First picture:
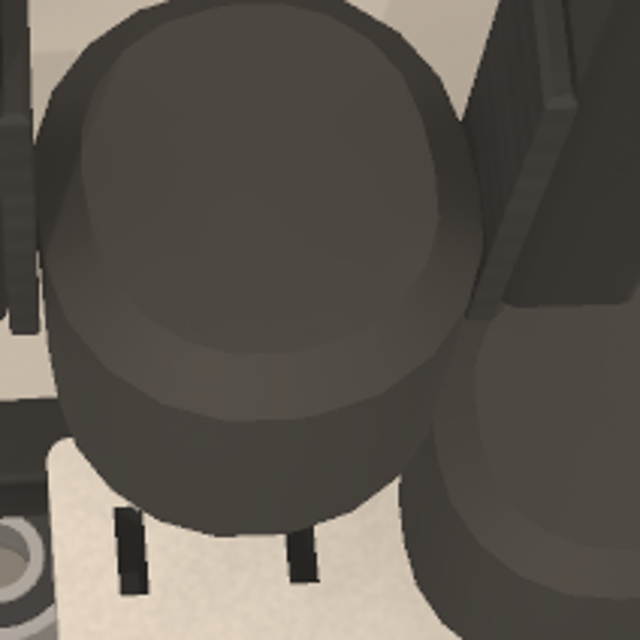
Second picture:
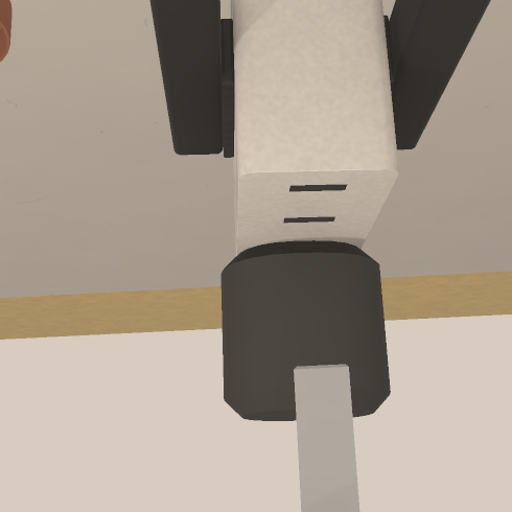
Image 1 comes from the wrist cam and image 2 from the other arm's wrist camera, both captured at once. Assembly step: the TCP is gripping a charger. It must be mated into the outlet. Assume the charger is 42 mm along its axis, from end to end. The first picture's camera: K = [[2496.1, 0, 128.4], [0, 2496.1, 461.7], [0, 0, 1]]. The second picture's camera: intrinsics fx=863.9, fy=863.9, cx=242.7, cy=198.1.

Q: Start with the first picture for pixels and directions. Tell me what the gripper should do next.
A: Turn the charger 6.2 deg clockwise, as seen from its tail end. Then slide it straight in.
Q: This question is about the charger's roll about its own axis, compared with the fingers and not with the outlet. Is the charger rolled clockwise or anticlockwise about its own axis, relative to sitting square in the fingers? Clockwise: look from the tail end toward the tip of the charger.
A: anticlockwise
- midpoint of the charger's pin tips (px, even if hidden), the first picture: [231, 450]
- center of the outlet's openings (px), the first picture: [215, 544]
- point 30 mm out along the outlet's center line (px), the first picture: [237, 403]
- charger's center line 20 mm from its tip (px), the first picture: [242, 336]
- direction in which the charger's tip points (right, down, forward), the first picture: [0.01, 0.33, 0.94]
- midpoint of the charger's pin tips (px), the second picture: [321, 374]
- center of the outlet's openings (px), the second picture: [313, 204]
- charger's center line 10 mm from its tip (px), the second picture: [327, 459]
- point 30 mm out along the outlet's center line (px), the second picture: [328, 442]
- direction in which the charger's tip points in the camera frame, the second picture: [-0.03, -0.94, 0.35]
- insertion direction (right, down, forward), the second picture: [-0.03, -0.94, 0.33]
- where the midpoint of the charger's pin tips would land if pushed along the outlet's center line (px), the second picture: [311, 204]
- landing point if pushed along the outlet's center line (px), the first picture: [216, 548]
